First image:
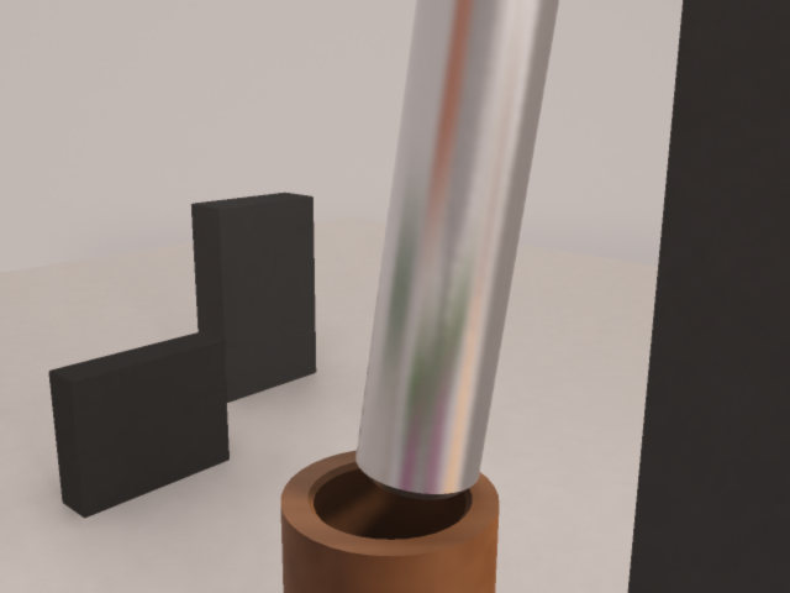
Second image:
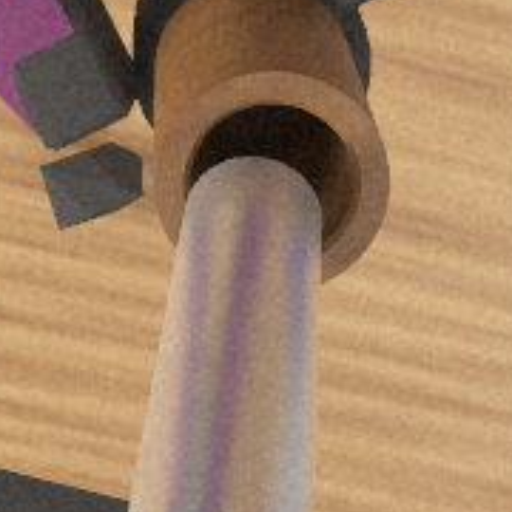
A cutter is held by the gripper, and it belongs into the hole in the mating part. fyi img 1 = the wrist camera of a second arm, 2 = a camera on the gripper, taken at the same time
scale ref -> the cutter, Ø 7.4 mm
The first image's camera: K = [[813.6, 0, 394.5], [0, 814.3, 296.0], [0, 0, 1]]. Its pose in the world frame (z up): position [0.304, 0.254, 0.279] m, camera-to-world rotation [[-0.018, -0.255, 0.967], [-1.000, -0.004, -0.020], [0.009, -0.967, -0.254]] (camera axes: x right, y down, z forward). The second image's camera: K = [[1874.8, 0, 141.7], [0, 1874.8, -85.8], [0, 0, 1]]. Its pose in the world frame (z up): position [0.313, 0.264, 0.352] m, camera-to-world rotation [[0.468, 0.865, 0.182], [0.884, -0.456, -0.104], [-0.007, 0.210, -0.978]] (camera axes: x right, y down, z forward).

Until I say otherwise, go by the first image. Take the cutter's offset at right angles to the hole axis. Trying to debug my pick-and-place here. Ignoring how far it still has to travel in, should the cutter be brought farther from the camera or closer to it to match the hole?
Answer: Closer
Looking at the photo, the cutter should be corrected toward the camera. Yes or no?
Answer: Yes
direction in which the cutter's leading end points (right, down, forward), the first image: [-0.13, 0.97, 0.22]
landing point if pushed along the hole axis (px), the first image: (415, 489)
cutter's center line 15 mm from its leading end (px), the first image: (452, 229)
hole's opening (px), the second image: (272, 184)
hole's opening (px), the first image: (390, 495)
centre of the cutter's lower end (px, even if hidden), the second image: (253, 214)
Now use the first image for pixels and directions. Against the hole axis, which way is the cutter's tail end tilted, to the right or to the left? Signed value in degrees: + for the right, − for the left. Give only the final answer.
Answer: 7
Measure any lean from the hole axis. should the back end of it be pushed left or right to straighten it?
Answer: left
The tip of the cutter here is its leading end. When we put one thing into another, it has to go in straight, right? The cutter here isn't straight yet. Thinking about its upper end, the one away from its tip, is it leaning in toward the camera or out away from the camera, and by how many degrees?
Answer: Out away from the camera, 2 degrees.
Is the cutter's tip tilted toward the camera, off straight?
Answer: Yes.
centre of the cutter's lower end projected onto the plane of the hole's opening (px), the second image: (252, 208)
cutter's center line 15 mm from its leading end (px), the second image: (238, 355)
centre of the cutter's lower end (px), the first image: (415, 475)
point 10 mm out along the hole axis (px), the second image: (284, 256)
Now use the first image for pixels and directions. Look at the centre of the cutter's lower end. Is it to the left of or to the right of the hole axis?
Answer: right
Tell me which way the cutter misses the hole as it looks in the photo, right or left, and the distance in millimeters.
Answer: Right, 2 millimeters
